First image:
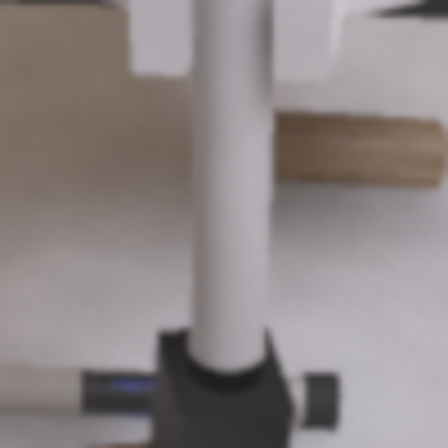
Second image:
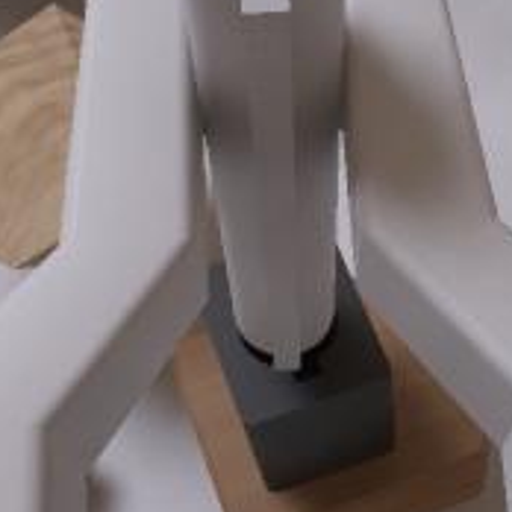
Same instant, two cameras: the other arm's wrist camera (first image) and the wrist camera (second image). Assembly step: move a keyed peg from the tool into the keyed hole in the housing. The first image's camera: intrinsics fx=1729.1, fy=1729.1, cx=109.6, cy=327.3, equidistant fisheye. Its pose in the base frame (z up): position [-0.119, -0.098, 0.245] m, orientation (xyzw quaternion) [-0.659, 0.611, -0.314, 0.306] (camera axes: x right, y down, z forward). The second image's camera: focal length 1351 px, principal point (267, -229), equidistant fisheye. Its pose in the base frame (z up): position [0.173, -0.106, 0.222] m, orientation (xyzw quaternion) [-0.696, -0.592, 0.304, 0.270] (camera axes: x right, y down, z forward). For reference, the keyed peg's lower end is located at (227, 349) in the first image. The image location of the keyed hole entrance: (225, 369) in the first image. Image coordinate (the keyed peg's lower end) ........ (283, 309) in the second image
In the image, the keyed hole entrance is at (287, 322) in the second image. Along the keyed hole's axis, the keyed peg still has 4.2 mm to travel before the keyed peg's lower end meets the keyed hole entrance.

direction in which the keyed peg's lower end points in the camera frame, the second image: [0.03, 0.66, 0.75]
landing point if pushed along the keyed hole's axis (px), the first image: (225, 369)
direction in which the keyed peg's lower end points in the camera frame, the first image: [0.01, 0.86, 0.52]
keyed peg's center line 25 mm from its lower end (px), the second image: (279, 235)
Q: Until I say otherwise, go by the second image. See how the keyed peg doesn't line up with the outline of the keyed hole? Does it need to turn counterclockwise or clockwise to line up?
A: counterclockwise
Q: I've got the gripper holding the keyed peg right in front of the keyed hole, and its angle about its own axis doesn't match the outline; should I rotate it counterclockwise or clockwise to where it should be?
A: Rotate it 16° counterclockwise.
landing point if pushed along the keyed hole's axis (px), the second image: (287, 322)
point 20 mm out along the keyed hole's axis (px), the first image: (235, 270)
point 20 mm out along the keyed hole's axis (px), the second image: (271, 251)
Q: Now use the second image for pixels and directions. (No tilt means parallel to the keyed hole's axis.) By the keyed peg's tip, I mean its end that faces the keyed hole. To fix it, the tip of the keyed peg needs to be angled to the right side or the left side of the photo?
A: It needs to be angled to the right side.
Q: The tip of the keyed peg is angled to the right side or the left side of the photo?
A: It is angled to the left side.
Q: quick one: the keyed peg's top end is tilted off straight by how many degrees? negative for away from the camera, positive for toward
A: +7°
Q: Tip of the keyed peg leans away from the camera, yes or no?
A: Yes
